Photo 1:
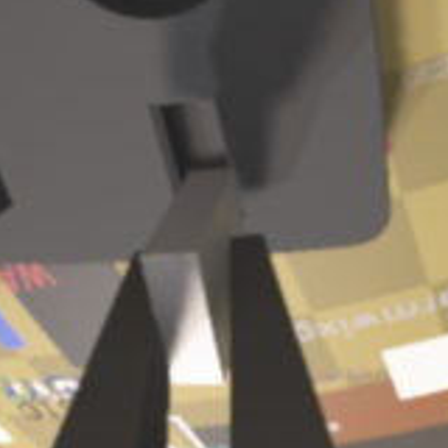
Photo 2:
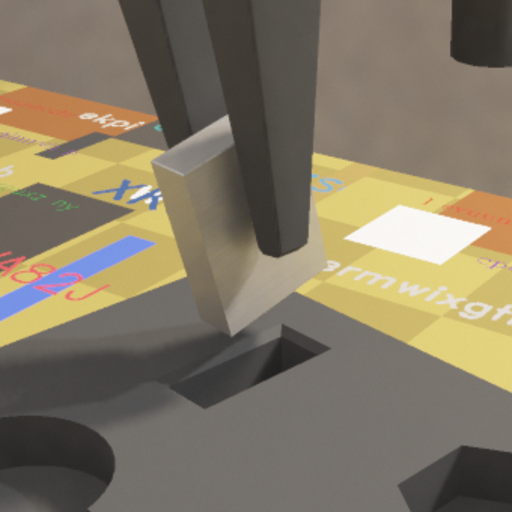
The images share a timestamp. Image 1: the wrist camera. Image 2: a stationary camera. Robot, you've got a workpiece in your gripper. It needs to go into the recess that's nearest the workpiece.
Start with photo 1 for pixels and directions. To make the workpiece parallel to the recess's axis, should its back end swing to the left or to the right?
right
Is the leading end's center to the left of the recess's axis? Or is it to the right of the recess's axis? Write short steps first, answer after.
Leading end at [222, 226], recess at [198, 163]
Gap along the axis ≈ 11.9 mm
Pushed straight in, it lands at [226, 196]
Its miss has a component of 33.9 px to the right
Scale that way ≈ 3.97 px/mm
Offset = 33.9 / 3.97 = 8.5 mm
Answer: right
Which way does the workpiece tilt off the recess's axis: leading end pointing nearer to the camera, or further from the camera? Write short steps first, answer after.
If it were straight, the workpiece would be seen about 41° from end-on
It's seen about 29° from end-on
Its back end leans 41 - 29 = 12° nearer to the camera, so its leading end points further from the camera
Answer: further
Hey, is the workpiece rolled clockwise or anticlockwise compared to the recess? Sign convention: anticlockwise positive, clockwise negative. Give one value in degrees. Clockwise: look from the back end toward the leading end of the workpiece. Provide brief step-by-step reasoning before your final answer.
Across its leading end, its midline runs from [200, 227] to [243, 224]
Matched to the recess, that would run from [200, 227] to [243, 224]
So it's rolled about 0°
Answer: 0
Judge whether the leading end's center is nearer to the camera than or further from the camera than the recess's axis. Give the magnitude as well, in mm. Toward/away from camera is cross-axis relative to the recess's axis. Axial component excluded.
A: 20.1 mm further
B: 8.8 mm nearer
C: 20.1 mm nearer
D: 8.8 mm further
D
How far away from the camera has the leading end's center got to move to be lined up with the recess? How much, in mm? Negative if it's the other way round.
-8.8
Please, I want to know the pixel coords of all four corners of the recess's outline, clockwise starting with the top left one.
[157, 109], [212, 102], [237, 211], [186, 215]
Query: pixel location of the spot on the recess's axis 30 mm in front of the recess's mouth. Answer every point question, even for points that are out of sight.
[179, 243]
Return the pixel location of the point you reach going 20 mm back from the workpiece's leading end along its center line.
[205, 268]
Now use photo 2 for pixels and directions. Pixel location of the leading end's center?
[265, 293]
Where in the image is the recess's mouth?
[245, 363]
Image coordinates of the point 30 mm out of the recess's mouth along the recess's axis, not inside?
[237, 240]
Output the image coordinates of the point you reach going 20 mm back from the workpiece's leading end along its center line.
[246, 220]
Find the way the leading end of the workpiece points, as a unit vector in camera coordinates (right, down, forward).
[0.13, 0.71, 0.69]
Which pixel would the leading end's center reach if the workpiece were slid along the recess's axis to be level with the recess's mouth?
[268, 339]
